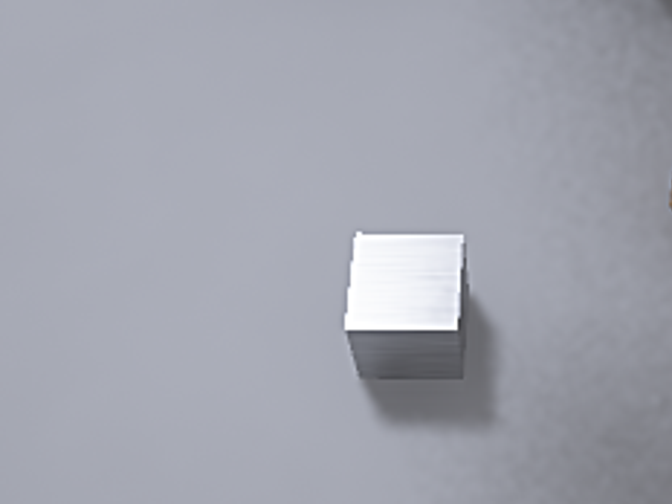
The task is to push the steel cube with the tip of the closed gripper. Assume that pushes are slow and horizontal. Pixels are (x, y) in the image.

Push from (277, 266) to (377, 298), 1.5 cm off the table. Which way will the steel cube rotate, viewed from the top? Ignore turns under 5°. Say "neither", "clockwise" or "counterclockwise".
neither
